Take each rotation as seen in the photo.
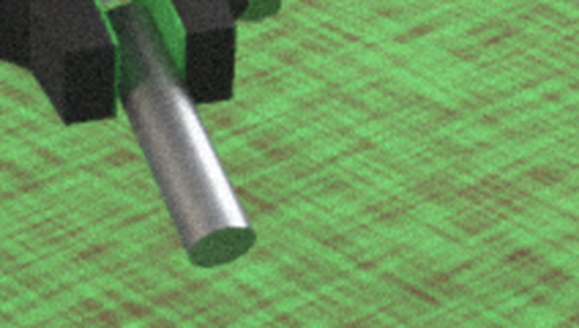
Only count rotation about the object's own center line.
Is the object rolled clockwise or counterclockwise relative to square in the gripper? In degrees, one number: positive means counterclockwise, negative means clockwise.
15
